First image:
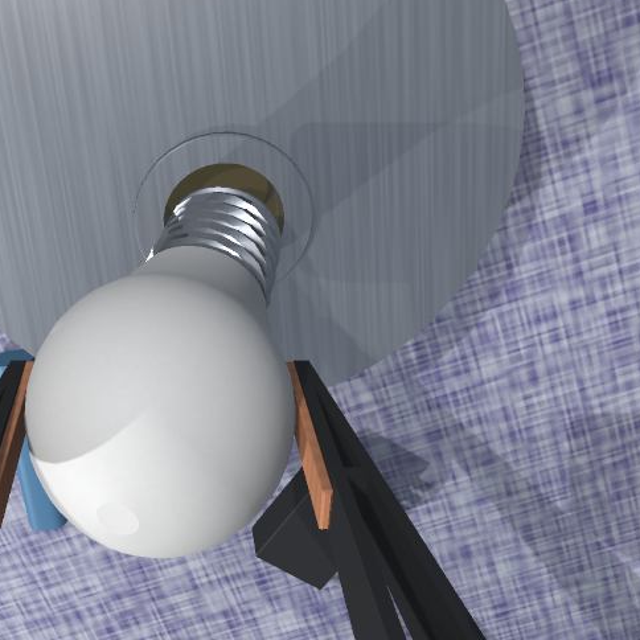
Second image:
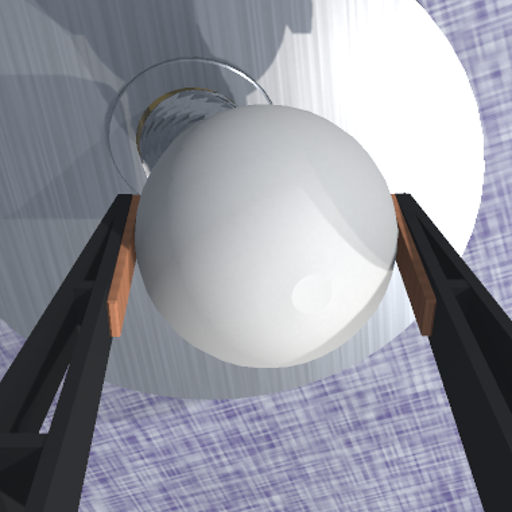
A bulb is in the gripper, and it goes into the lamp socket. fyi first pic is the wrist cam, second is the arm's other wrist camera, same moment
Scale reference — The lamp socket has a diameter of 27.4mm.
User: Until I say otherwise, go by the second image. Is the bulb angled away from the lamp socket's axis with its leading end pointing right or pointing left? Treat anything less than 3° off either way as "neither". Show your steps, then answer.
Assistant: Leading end at [193, 142]
50 mm back along its center line: [258, 226]
If it were straight, that would be at [178, 274]
The difference has a component of 73.7 px right
At about 5.92 px/mm, that's 73.7 / 5.92 = 12.4 mm
Its back end leans asin(12.4 / 50) = 14° that way, so its leading end points left
=> Left
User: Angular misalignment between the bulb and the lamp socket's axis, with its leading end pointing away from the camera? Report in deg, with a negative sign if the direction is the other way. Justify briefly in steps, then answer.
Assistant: Leading end at [193, 142]
50 mm back along its center line: [258, 226]
If it were straight, that would be at [178, 274]
The difference has a component of 47.1 px towards the camera
At about 4.91 px/mm, that's 47.1 / 4.91 = 9.6 mm
Its back end leans asin(9.6 / 50) = 11° that way, so its leading end points away from the camera
=> 11
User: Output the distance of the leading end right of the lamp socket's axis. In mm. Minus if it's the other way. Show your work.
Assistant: Leading end at [193, 142], lamp socket at [194, 141]
Gap along the axis ≈ 3.8 mm
Pushed straight in, it lands at [193, 134]
Its miss has a component of 1.0 px left
Scale that way ≈ 4.27 px/mm
Offset = 1.0 / 4.27 = 0.2 mm
=> -0.2
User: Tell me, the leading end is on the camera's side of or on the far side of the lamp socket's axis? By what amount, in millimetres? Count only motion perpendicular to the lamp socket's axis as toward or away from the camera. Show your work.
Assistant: The second image: leading end at [193, 142], lamp socket at [194, 141]
The first image: leading end at [225, 234], lamp socket at [223, 220]
Let g be the gap along the axis, d the offset away from the second image's camera, and s the offset to the right in the second image
s ≈ -0.2 mm
In the second image it looks 0.2 mm out along the axis: 0.45 g + 0.89 d = 0.2
In the first image it looks 3.0 mm out along the axis: 0.37 g - 0.87 d - 0.33 s = 3.0
Solving: g = 3.9 mm, d = -1.7 mm
=> Camera's side, 1.7 mm
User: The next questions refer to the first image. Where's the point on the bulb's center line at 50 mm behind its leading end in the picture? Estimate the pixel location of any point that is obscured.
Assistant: [165, 391]
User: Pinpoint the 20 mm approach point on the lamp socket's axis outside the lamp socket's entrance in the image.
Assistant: [232, 257]
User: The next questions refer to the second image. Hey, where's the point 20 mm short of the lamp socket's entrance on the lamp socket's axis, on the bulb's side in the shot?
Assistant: [189, 183]
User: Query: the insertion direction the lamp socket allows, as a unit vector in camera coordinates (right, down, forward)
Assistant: [0.01, -0.47, 0.88]
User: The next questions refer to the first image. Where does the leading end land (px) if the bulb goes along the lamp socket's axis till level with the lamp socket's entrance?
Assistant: [223, 228]
